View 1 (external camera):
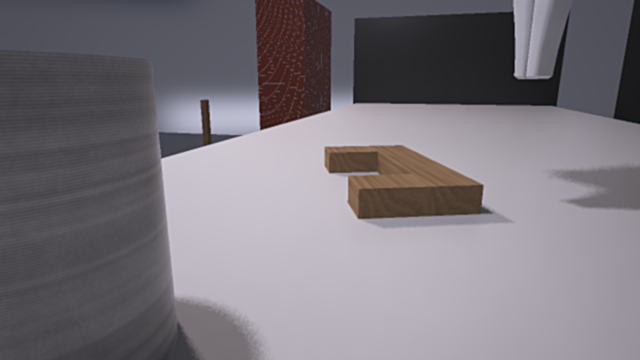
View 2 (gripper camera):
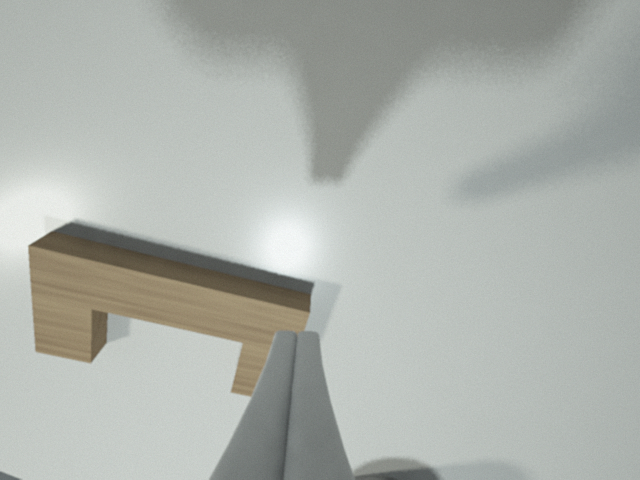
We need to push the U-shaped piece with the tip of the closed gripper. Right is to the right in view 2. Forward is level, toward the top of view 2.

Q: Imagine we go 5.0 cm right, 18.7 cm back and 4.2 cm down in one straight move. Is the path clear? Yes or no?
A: No
